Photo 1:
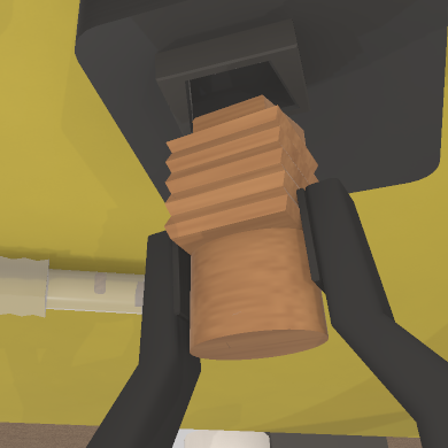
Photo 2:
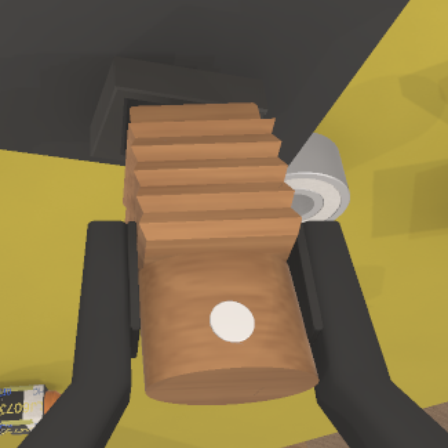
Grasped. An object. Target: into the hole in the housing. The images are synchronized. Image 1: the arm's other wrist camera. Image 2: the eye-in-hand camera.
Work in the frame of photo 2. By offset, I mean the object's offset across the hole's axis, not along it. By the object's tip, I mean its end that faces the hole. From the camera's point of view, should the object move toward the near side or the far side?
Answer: Toward the far side.
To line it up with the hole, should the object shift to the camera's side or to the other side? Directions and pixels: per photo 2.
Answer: the other side
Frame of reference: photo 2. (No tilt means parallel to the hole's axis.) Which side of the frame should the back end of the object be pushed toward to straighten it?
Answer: Left
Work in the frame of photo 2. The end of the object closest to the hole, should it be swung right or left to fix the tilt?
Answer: It should be swung right.
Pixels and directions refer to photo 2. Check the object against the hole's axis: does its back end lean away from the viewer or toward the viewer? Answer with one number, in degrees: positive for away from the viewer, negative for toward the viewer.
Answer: 0
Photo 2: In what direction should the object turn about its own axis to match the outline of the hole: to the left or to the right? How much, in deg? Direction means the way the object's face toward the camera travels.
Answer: right, 12 deg
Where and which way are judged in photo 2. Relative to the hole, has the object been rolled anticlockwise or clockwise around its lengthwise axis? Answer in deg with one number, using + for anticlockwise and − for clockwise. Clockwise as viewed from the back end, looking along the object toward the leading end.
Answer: 12
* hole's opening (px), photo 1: [235, 96]
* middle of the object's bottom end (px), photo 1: [241, 124]
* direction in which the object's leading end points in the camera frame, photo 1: [0.03, -0.83, 0.56]
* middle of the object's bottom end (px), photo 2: [188, 130]
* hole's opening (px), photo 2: [175, 135]
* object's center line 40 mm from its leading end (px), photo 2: [225, 347]
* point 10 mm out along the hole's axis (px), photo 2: [180, 180]
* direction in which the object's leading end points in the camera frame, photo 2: [-0.05, -0.79, 0.61]
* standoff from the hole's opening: 3 mm
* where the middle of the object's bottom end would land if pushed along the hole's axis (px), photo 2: [186, 117]
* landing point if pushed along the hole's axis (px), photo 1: [240, 113]
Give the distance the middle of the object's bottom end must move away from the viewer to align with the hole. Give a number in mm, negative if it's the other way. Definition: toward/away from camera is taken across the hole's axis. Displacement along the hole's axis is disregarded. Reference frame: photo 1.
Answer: -5
